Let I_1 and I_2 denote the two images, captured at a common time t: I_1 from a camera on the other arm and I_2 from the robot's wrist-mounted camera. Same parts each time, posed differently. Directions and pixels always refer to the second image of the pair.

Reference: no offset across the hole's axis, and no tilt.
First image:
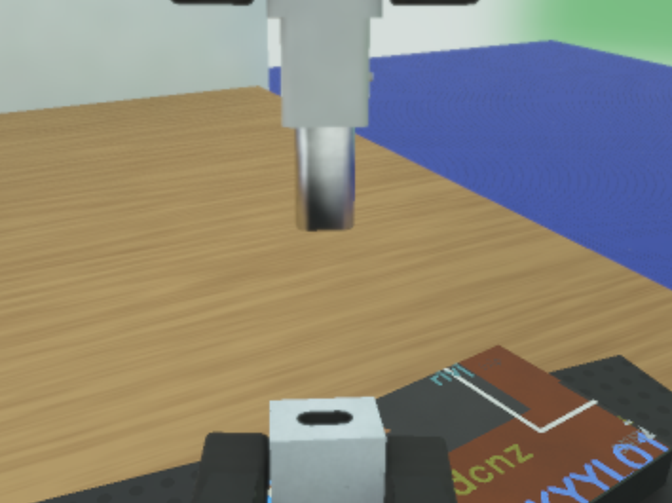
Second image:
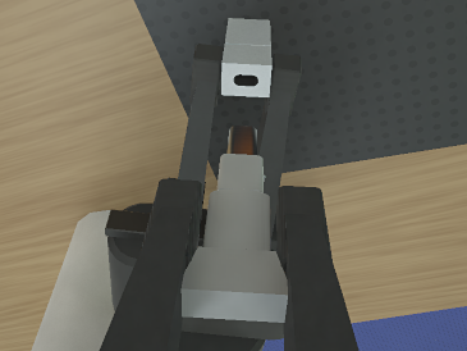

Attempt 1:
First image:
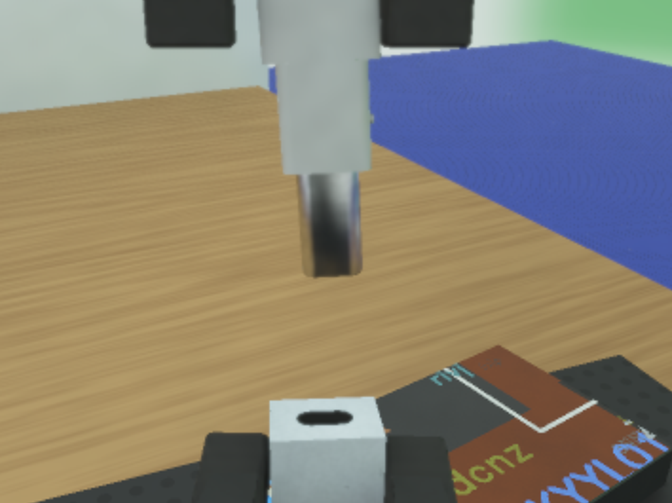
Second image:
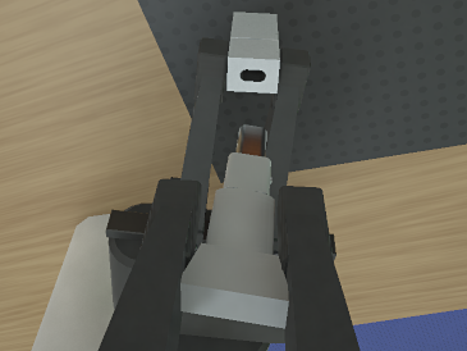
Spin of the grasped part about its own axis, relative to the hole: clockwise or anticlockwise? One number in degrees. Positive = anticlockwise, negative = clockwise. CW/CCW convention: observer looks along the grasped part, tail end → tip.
-5

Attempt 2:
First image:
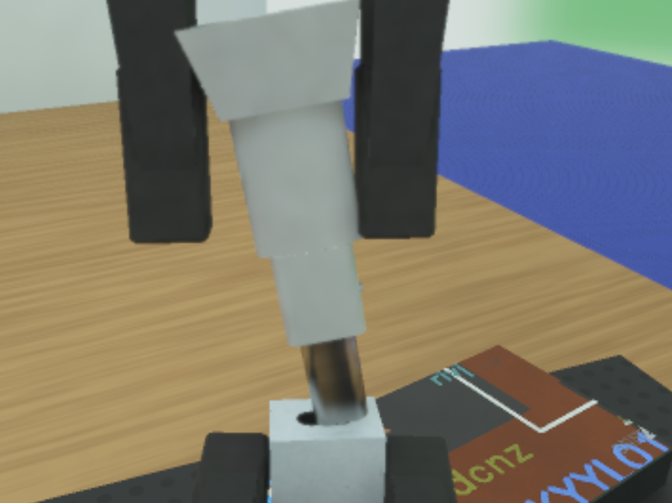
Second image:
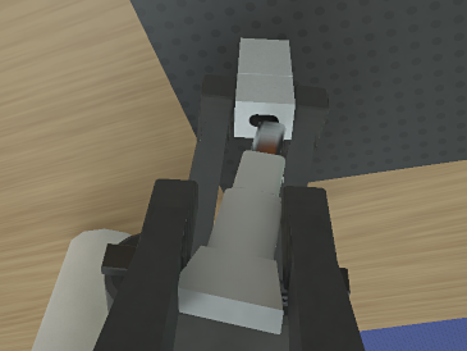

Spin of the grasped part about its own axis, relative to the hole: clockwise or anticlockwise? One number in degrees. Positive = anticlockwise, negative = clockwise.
0

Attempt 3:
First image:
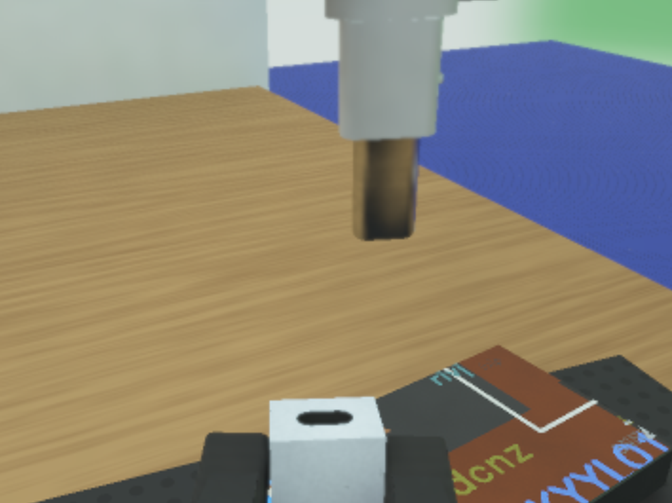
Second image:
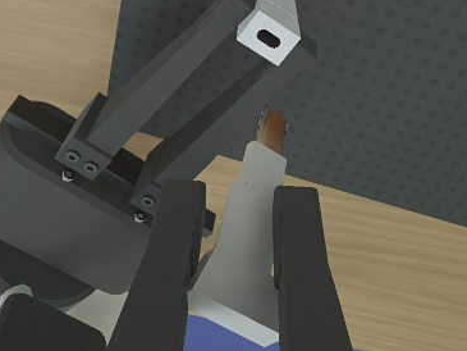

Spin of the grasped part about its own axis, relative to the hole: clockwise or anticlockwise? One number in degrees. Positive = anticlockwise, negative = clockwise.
1

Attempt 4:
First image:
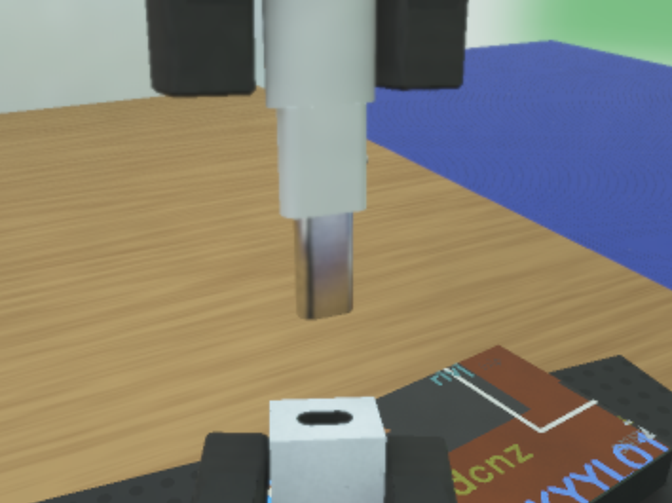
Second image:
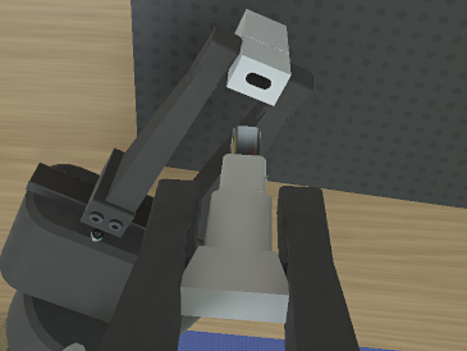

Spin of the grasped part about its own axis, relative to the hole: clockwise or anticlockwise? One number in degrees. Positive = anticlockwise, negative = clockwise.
21
